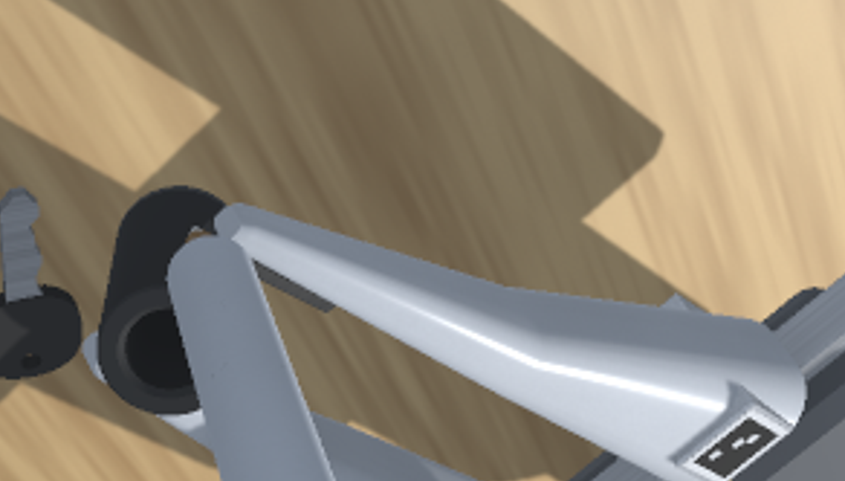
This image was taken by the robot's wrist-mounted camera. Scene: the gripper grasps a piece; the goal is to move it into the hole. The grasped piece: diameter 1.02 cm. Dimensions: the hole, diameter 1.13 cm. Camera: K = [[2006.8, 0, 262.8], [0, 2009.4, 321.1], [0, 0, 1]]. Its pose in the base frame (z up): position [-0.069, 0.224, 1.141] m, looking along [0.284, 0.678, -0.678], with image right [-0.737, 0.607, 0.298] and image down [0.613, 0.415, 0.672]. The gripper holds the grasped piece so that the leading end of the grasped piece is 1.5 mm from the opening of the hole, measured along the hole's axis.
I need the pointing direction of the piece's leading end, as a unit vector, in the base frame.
[0.11, 0.35, -0.93]

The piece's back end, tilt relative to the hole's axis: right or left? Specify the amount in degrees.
right, 9°

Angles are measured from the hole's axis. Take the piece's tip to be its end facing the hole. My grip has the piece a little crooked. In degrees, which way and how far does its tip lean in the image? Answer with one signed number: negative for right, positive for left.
9°

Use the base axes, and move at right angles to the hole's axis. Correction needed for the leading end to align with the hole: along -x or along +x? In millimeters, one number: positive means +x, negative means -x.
+14.5

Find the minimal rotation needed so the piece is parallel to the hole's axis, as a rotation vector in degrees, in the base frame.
[6, 6, 3]

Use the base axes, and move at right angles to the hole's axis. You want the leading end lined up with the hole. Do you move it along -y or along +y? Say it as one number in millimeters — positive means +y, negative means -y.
+9.1

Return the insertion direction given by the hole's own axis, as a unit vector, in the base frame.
[0.00, 0.45, -0.89]

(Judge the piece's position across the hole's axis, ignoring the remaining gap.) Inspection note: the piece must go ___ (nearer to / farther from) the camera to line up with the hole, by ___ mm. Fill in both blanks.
Farther from, 17.6 mm

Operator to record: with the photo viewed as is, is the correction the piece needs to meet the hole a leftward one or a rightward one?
Leftward

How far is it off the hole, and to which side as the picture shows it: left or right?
1.8 mm to the right
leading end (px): [195, 230]
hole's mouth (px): [168, 352]
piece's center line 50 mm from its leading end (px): [255, 415]
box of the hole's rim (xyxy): [124, 312, 212, 392]
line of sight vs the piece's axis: 23°
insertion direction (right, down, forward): [0.01, -0.42, 0.91]
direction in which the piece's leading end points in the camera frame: [-0.15, -0.41, 0.90]
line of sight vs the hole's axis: 26°
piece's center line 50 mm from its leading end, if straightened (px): [177, 417]
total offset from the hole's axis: 17.7 mm
